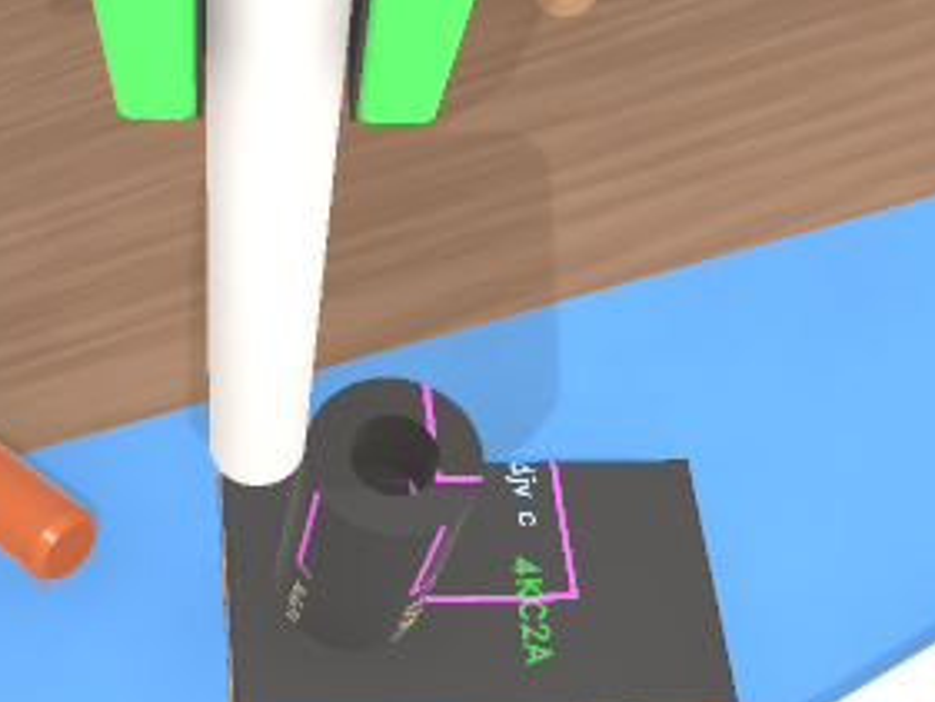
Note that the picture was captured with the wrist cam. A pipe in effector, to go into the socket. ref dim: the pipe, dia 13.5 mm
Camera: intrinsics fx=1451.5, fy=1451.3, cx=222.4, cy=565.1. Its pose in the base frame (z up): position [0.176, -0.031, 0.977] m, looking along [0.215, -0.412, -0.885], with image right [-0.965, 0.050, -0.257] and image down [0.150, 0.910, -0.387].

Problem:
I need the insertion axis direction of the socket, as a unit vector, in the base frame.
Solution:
[0.32, 0.00, -0.95]

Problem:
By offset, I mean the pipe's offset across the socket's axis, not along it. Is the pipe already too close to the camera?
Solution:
Yes

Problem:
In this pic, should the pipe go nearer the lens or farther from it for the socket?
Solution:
Farther

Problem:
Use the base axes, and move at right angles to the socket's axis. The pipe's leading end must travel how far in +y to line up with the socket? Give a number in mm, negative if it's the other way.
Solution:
-3.1

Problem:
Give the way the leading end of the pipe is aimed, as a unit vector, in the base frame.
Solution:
[0.26, 0.03, -0.96]

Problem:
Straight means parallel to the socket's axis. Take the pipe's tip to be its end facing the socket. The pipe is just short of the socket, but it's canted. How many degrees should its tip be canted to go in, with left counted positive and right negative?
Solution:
+4°

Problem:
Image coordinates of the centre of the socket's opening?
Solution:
(394, 454)

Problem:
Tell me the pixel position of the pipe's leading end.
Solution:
(257, 443)

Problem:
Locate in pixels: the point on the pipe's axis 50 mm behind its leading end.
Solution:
(268, 212)

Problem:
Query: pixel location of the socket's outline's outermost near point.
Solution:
(385, 494)

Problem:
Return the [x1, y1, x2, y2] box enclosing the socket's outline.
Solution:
[348, 415, 440, 495]

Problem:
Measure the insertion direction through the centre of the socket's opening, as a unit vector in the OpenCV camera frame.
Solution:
[-0.06, 0.41, 0.91]

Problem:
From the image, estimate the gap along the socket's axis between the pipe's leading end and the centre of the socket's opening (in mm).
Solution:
9.5 mm

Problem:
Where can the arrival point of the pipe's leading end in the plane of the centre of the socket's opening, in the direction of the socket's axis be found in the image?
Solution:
(251, 475)

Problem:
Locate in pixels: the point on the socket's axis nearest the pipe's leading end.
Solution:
(406, 423)
